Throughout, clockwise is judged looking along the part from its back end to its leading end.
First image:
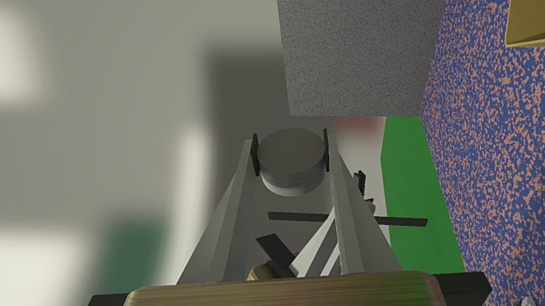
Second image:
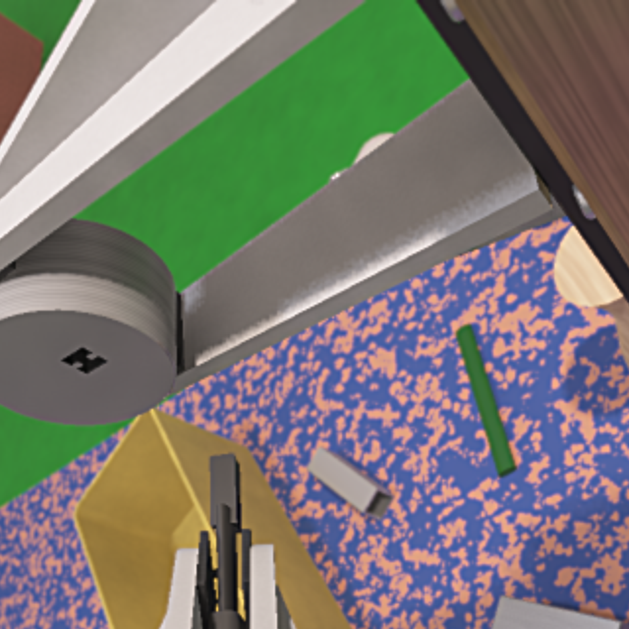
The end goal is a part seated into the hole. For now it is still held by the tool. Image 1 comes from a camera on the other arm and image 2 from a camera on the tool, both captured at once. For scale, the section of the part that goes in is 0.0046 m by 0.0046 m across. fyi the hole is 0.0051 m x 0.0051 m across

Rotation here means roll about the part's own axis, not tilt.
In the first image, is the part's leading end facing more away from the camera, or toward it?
toward

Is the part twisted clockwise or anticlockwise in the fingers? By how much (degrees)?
anticlockwise, 9°
